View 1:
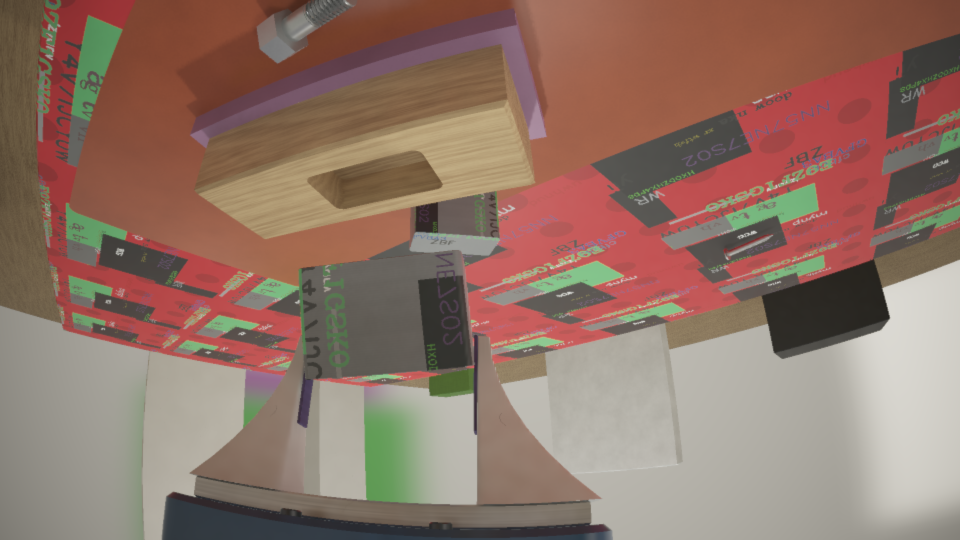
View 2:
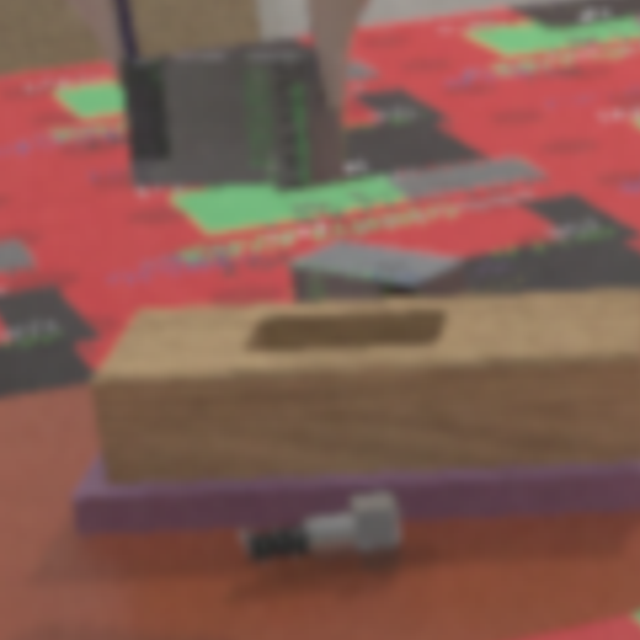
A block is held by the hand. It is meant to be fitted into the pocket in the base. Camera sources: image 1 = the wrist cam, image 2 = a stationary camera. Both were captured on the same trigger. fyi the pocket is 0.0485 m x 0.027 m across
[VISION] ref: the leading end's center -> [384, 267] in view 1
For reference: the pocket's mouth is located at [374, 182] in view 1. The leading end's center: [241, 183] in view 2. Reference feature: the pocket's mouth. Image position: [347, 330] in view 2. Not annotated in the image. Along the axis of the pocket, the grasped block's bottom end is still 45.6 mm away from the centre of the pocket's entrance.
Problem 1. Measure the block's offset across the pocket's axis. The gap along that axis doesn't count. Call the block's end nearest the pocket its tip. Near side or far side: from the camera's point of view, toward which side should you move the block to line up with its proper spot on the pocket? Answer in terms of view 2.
Far side
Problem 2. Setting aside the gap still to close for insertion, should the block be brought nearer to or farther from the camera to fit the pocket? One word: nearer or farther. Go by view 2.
farther
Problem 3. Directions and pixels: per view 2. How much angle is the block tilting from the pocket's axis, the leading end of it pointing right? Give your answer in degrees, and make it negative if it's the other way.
-1.9
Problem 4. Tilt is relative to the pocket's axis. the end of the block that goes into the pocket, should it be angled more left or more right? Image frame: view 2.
right
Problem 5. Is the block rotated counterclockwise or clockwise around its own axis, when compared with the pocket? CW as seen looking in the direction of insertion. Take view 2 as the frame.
Clockwise
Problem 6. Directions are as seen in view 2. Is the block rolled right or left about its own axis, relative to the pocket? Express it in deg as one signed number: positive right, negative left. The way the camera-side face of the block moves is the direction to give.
-14.1
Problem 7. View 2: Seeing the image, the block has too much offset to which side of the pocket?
The left
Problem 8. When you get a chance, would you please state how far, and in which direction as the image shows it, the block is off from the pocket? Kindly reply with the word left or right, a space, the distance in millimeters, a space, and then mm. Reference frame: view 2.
left 21 mm
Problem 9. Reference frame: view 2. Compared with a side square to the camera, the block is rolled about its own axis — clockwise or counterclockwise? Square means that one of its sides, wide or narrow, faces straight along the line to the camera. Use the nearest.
Clockwise
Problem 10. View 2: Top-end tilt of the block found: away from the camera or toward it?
The top end is tilted 12.1° away from the camera.
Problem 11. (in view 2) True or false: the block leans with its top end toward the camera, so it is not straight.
False
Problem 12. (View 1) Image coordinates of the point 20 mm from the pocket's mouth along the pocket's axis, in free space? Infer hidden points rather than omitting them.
[370, 229]
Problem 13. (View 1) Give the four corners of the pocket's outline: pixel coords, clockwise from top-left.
[303, 178], [419, 148], [445, 187], [338, 210]
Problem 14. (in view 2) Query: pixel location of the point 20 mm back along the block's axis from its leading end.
[233, 99]
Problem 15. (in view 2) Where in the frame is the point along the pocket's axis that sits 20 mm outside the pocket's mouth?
[339, 255]
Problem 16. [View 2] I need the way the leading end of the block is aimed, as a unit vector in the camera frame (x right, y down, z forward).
[0.04, 0.98, 0.18]
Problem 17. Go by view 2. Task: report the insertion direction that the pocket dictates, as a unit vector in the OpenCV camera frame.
[0.01, 0.92, 0.38]
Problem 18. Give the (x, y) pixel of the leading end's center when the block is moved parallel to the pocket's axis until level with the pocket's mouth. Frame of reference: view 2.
[264, 362]
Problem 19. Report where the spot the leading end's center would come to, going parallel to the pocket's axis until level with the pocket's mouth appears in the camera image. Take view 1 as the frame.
[391, 141]
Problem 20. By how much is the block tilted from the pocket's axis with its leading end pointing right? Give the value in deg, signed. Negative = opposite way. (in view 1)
-6.2
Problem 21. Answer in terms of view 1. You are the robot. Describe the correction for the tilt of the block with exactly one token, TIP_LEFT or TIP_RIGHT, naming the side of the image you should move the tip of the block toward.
TIP_RIGHT
